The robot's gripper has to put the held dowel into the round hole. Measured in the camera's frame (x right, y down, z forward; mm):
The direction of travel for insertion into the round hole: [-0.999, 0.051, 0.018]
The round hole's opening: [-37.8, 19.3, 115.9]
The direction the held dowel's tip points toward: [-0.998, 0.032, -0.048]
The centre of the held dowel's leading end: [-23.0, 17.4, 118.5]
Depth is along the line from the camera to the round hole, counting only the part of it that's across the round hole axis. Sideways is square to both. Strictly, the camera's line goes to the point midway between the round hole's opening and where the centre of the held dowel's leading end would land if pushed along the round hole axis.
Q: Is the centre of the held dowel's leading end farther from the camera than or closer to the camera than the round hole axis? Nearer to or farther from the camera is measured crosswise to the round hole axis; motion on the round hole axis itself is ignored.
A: farther
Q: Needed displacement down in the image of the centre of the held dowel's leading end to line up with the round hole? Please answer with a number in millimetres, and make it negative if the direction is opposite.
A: 1.6
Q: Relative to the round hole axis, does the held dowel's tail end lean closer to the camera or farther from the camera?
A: farther
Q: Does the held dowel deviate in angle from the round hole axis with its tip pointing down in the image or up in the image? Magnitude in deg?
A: up, 1°
